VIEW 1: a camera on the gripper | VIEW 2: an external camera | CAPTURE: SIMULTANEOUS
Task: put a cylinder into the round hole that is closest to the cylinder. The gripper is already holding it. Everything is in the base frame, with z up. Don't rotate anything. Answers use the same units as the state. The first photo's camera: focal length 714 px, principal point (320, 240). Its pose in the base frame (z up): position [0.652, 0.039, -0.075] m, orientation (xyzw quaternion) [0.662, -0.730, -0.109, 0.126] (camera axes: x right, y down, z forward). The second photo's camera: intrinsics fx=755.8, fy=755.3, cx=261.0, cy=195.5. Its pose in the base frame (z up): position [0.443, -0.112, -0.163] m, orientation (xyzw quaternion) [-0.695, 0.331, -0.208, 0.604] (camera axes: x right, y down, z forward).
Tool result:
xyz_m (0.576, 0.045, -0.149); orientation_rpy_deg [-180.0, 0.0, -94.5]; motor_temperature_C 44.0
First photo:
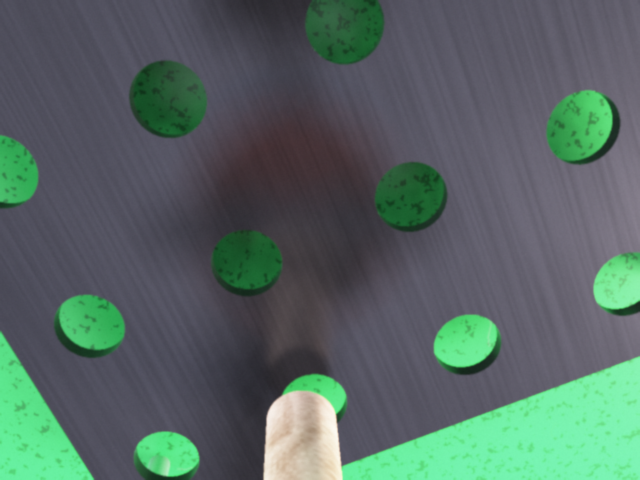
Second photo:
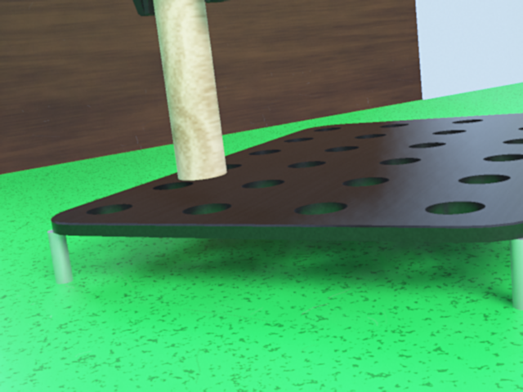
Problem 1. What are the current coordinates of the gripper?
(0.576, 0.045, -0.149)
